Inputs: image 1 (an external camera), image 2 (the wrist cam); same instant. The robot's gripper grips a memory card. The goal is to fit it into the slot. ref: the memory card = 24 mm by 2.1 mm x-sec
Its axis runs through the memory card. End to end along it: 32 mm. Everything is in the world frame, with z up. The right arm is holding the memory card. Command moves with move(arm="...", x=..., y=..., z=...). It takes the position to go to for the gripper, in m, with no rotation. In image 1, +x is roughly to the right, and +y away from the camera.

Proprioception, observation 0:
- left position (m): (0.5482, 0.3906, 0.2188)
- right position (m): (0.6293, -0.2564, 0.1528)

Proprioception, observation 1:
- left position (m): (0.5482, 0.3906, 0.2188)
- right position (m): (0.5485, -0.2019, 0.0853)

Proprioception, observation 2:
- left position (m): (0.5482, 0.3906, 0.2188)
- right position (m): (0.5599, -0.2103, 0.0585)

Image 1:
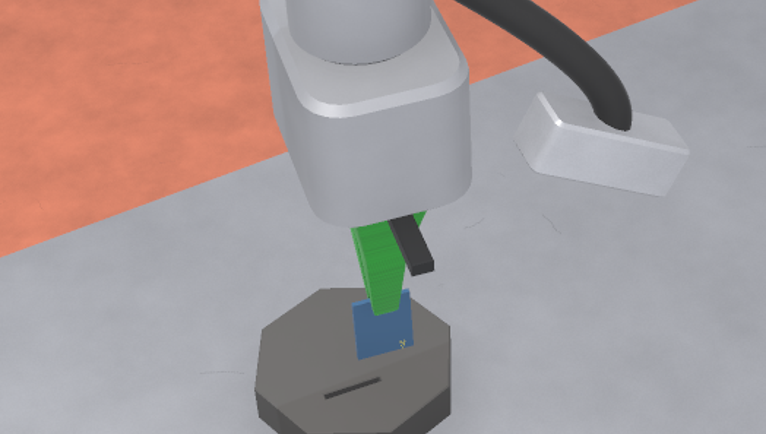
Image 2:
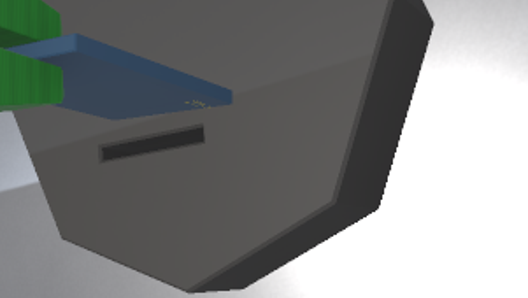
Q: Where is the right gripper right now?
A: (0.5599, -0.2103, 0.0585)
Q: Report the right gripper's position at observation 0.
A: (0.6293, -0.2564, 0.1528)
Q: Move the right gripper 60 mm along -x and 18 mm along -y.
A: move(arm="right", x=0.4999, y=-0.2283, z=0.0585)
